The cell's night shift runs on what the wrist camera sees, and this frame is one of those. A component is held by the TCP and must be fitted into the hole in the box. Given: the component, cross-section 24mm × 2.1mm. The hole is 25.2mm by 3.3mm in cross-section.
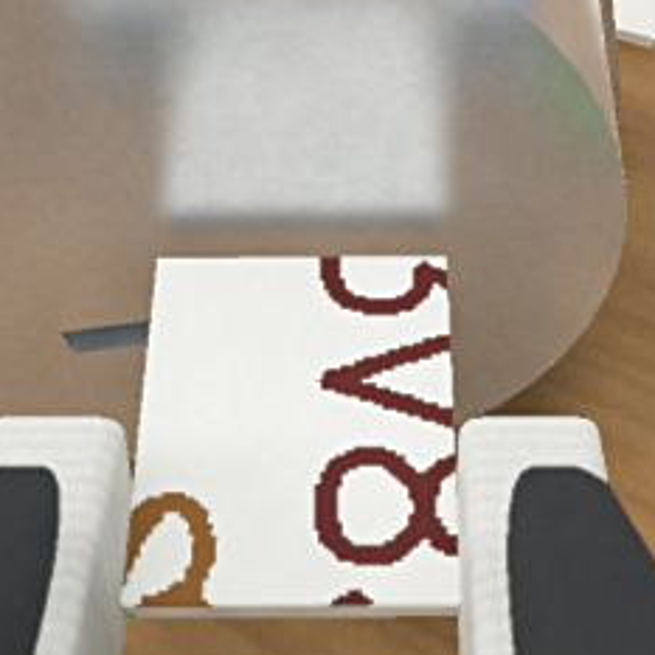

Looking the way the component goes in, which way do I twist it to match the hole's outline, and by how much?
Counterclockwise, 11°

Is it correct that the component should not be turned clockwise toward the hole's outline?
Yes

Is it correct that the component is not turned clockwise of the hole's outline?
No

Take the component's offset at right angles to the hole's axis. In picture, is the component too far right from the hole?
Yes

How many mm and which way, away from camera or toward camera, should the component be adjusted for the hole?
13 mm away from the camera.

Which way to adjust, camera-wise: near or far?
Far.

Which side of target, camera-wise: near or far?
Near.
